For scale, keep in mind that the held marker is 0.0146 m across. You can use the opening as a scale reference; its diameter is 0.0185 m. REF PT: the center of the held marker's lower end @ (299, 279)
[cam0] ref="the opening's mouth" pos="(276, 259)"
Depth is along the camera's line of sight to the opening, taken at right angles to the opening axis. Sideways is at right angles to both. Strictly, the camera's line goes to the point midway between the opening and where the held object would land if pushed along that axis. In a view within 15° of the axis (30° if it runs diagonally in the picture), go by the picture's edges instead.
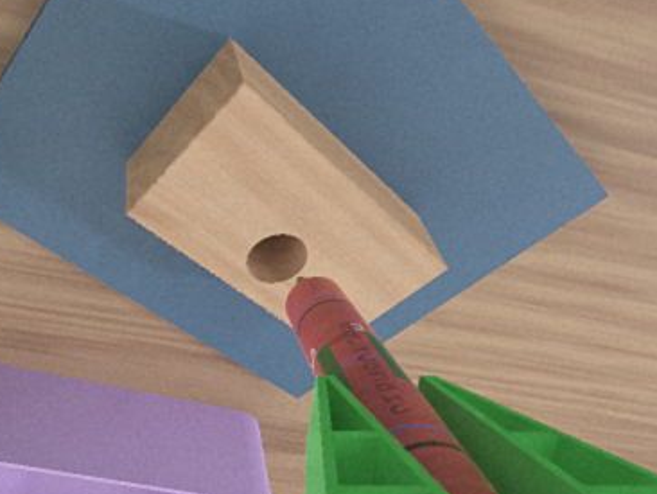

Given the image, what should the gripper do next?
Tilt the held marker's back end 5 degrees left and 20 degrees to the far side, pivoting on its leading end. Move the held marker 4.6 mm left and 1.6 mm to the far side. Then slide it straight in.
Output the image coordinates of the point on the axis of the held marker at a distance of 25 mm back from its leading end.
(318, 310)
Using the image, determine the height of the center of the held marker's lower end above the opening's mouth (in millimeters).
13.4
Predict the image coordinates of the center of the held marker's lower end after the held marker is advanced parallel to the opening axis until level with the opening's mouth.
(290, 250)
